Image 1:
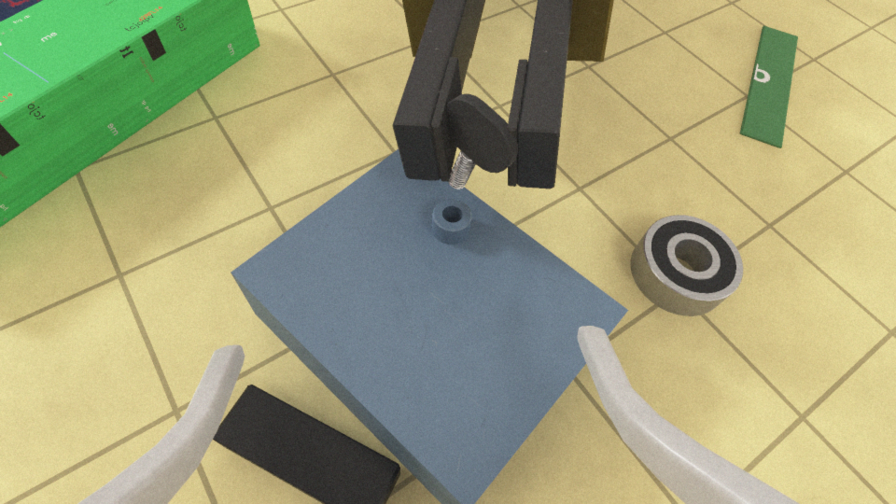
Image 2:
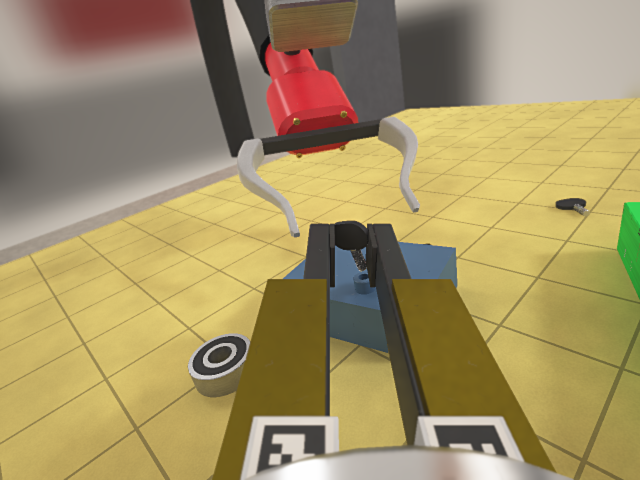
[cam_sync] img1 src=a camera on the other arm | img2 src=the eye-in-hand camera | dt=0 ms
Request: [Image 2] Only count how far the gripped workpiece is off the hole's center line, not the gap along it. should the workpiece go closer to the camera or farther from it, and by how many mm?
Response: farther from the camera, 5 mm
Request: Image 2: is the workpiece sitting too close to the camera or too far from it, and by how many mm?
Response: too close to the camera, 5 mm
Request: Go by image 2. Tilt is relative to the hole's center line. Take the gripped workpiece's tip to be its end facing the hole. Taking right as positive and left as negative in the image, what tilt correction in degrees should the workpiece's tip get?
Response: -12°
